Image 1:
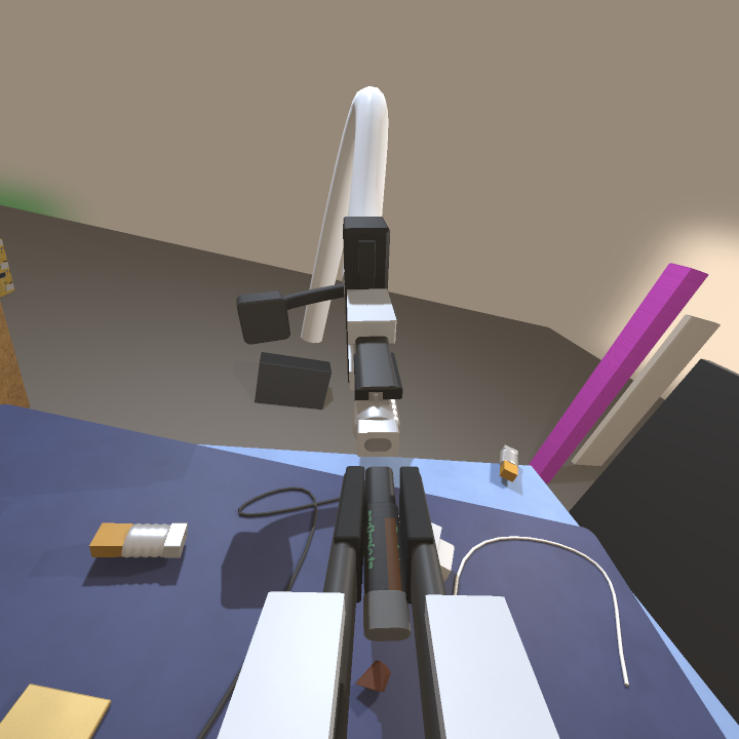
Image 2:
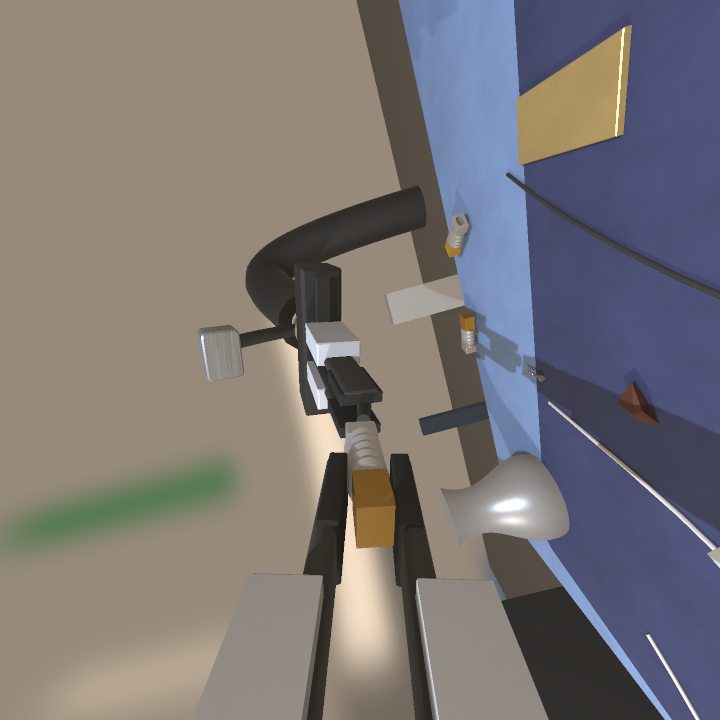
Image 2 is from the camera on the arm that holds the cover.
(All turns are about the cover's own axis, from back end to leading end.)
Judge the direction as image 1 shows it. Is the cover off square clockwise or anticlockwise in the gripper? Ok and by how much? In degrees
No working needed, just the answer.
0°
